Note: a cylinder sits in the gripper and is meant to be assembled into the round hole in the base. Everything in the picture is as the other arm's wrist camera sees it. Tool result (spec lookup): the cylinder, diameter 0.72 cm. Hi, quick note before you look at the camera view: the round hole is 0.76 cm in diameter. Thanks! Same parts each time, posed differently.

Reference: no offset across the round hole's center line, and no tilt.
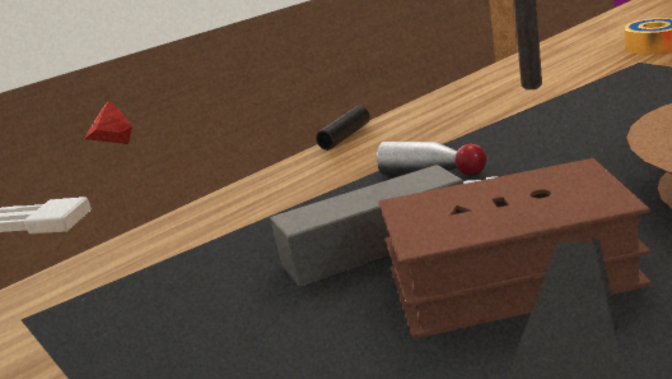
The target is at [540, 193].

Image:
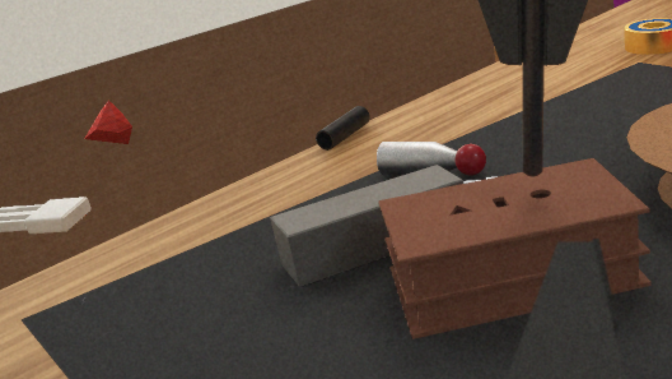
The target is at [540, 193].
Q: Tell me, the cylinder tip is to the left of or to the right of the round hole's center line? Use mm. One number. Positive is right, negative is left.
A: -2.2
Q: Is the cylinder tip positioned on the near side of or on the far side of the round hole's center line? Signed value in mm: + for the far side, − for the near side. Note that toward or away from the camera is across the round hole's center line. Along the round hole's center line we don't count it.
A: -0.6
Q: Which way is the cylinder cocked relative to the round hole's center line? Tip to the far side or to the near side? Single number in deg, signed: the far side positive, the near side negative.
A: 3.3
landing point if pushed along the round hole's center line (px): [534, 195]

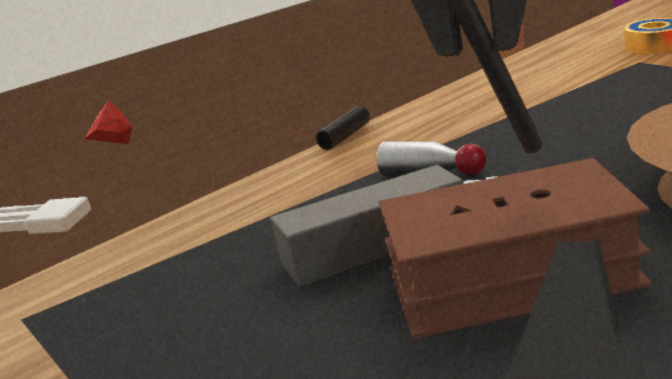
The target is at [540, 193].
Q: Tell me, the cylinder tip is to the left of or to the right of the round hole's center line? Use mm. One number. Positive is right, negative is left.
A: -0.8
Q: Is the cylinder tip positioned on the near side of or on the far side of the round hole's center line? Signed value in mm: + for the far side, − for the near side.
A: -1.5
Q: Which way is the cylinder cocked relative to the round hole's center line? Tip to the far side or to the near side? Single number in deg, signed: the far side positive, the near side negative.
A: 11.7
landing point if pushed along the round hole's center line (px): [538, 195]

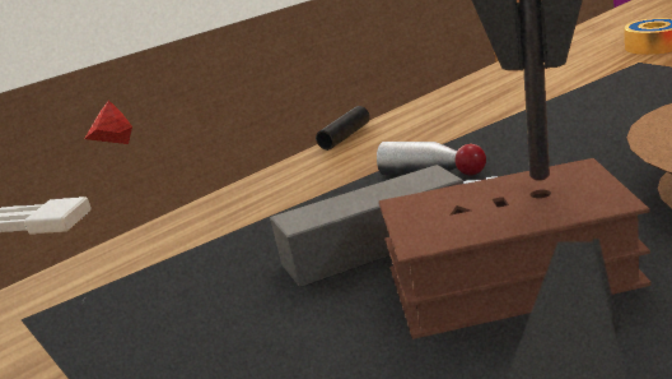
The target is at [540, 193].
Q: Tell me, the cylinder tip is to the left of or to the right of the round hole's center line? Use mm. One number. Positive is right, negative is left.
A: 0.2
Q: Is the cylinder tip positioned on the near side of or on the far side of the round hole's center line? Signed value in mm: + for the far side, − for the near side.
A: 3.6
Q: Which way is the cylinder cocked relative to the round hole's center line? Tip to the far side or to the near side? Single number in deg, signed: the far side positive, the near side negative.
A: -1.8
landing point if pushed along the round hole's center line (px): [540, 189]

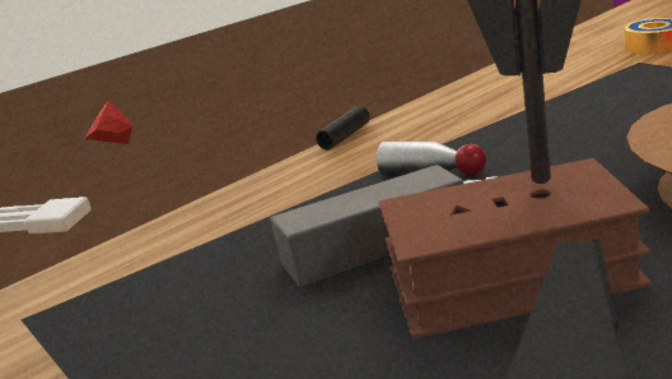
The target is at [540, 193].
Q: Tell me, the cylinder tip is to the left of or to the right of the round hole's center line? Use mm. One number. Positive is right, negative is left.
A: 0.7
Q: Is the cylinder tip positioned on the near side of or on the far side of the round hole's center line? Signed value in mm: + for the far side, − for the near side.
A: 4.7
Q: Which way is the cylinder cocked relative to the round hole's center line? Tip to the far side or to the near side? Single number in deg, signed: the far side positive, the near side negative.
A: 0.0
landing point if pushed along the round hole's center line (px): [541, 188]

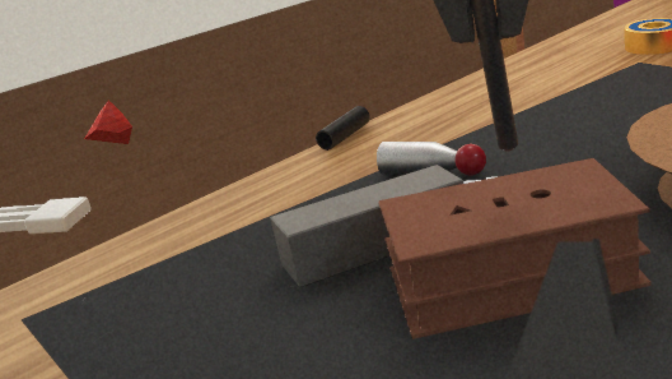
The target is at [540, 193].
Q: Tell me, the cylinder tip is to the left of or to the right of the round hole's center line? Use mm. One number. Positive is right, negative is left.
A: -9.8
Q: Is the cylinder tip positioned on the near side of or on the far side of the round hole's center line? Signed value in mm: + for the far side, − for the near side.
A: 0.2
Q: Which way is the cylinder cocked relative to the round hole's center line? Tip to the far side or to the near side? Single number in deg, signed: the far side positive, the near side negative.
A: 8.6
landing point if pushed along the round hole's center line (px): [513, 196]

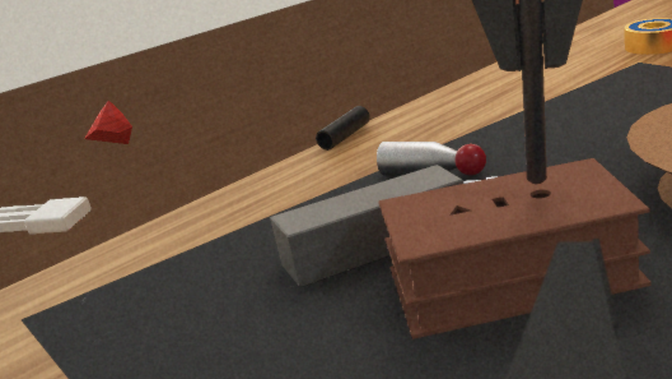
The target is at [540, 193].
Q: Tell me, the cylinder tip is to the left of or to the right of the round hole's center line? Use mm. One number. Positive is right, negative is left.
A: -0.9
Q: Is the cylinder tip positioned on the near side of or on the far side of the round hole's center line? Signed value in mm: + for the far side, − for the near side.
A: -2.3
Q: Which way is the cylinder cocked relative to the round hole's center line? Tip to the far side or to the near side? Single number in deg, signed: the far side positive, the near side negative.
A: 1.7
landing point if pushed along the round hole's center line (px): [538, 196]

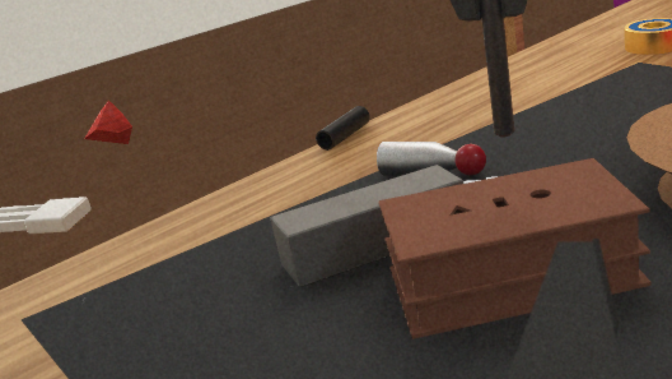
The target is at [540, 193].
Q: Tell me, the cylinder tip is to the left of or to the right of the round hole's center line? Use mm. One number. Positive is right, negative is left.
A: -10.7
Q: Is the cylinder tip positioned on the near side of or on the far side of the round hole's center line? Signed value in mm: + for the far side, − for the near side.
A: 0.0
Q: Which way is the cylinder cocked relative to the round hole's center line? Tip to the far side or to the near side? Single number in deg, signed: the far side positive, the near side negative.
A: -0.1
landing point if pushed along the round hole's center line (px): [510, 196]
